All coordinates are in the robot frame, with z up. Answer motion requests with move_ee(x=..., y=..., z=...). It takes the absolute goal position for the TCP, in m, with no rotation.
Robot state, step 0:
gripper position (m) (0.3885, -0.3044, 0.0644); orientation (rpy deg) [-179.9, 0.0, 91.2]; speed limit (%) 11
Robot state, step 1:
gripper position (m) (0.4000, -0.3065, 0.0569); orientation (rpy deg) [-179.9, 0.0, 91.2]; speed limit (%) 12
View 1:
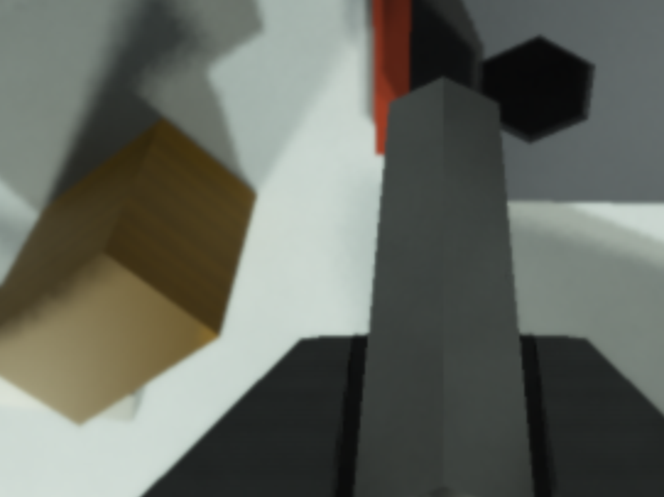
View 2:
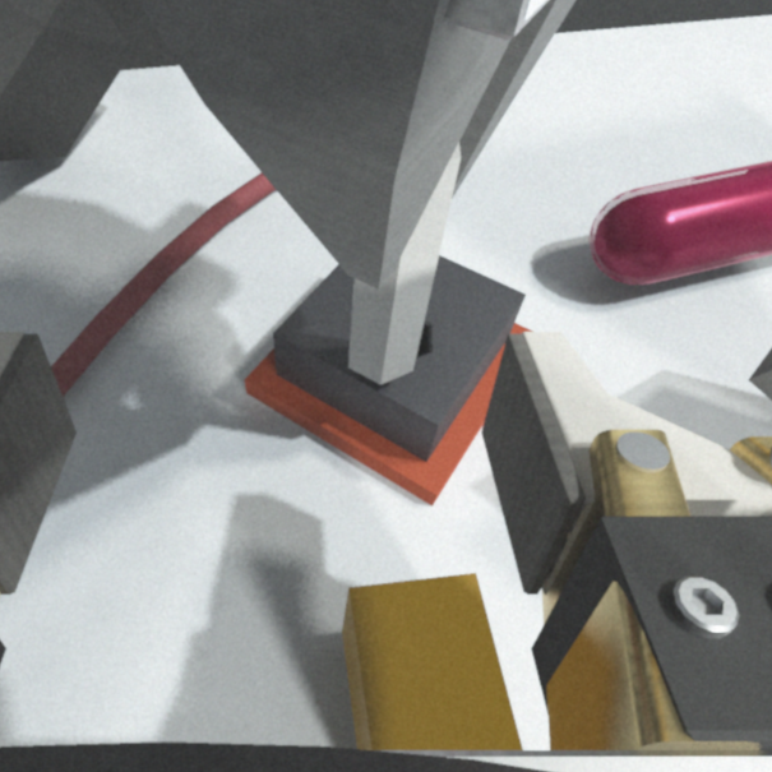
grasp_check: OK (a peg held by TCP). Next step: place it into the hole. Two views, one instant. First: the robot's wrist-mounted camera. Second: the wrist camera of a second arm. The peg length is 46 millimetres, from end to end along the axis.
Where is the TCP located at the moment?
(0.4000, -0.3065, 0.0569)

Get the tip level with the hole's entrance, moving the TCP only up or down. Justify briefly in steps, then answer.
Now at (0.4000, -0.3065, 0.0569)
Move by (0.0000, 0.0000, -0.0058)
x: 0.4000 + 0.0000 = 0.4000
y: -0.3065 + 0.0000 = -0.3065
z: 0.0569 - 0.0058 = 0.0511
Final answer: move_ee(x=0.4000, y=-0.3065, z=0.0511)

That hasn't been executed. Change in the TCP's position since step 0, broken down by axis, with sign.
(0.0115, -0.0021, -0.0075)
